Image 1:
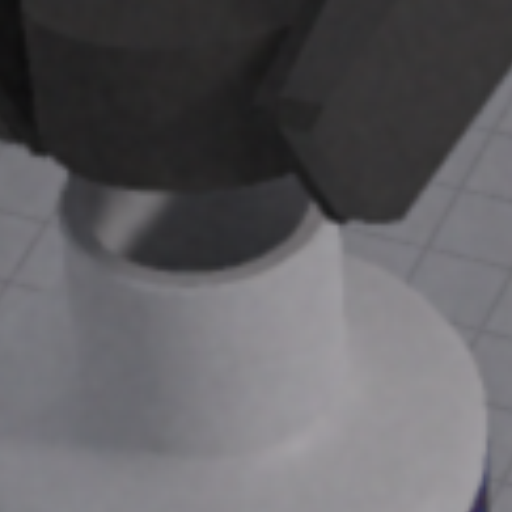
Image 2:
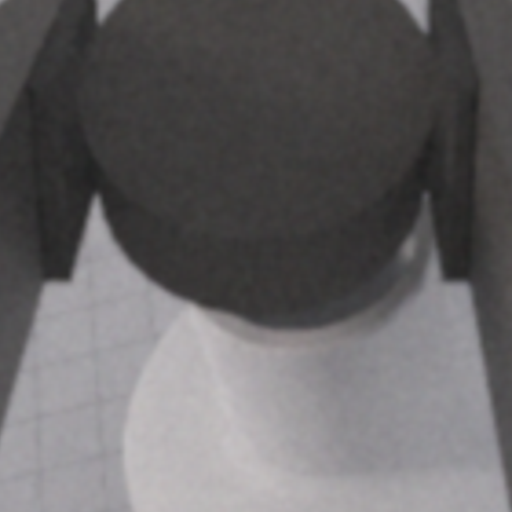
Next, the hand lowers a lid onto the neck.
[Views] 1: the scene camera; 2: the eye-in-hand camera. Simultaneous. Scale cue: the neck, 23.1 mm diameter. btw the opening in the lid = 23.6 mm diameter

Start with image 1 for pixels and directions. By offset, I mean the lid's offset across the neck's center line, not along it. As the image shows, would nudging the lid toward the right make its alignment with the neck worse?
Yes
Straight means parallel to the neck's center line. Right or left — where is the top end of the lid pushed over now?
It is pushed over to the left.
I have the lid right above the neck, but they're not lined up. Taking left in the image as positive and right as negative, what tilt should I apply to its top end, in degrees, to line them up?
-2°
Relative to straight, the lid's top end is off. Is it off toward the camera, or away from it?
away
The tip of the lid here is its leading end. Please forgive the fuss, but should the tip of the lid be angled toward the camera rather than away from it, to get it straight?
No
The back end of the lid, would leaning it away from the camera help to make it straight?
No
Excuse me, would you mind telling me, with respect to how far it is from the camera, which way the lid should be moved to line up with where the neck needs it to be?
Farther from the camera
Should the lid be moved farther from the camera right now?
Yes
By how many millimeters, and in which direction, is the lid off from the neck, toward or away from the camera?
1.5 mm toward the camera
